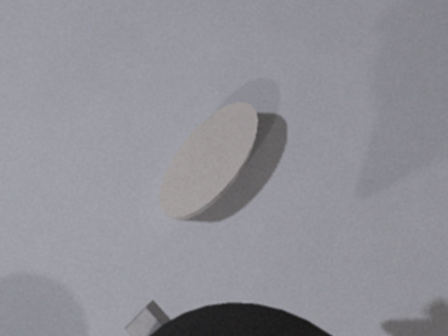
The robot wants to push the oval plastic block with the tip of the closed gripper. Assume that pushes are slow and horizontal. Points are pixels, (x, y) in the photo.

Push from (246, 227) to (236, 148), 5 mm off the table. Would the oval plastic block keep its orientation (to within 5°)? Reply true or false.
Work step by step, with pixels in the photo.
In the photo, it goes mostly up.
The center of mass is at (210, 161).
The push's line passes right of the center of mass.
Pushing up, right of the center of mass, turns it counterclockwise.
Answer: false
